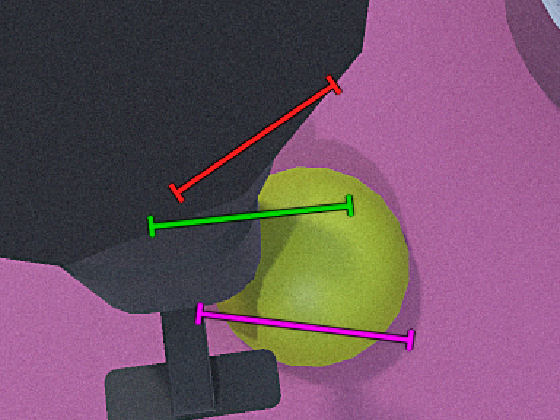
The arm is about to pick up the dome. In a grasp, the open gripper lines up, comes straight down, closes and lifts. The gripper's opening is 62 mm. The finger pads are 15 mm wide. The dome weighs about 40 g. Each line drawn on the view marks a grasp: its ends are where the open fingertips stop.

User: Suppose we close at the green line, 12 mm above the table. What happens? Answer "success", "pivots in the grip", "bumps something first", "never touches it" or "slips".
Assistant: bumps something first
